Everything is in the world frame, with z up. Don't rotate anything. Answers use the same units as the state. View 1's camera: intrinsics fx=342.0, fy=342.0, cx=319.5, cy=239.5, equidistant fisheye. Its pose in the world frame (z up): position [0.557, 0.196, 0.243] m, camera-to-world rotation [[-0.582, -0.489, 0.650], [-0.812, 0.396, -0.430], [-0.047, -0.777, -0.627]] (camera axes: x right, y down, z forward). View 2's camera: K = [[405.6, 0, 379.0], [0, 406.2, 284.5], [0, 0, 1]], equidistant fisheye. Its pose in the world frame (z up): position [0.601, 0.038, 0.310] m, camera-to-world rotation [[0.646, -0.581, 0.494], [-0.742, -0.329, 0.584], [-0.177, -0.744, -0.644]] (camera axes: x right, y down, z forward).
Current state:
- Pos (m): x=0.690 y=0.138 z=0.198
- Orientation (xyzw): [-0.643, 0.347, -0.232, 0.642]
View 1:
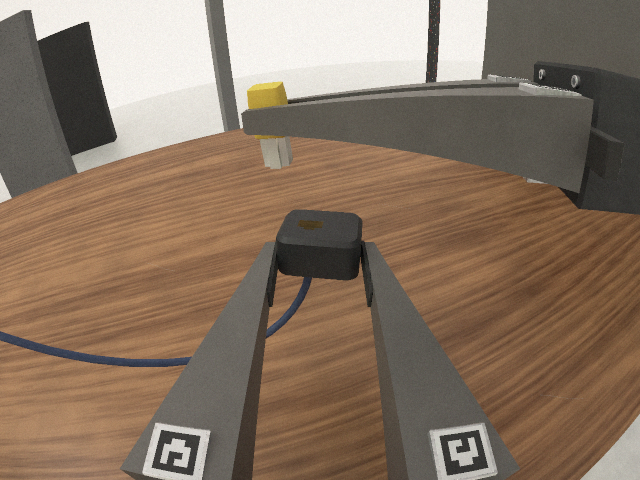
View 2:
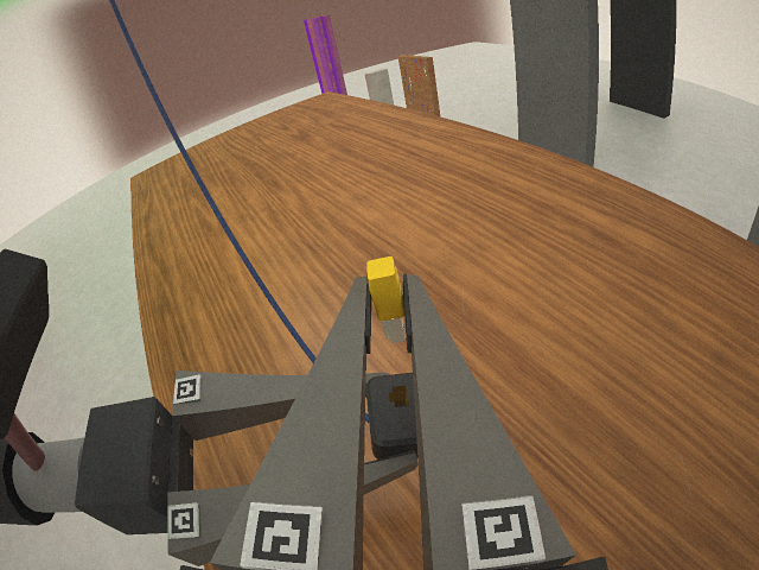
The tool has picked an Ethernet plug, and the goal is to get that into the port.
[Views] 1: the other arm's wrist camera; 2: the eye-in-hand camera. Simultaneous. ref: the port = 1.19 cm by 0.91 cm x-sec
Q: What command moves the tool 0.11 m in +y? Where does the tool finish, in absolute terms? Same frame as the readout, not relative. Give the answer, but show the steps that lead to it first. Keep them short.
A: Now at x=0.690 y=0.138 z=0.198
Move by x=0.000 y=0.110 z=0.000
x: 0.690 + 0.000 = 0.690
y: 0.138 + 0.110 = 0.248
z: 0.198 + 0.000 = 0.198
So: x=0.690 y=0.248 z=0.198

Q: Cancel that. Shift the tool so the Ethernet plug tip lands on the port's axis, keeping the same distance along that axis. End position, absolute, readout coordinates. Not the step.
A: x=0.680 y=0.128 z=0.197
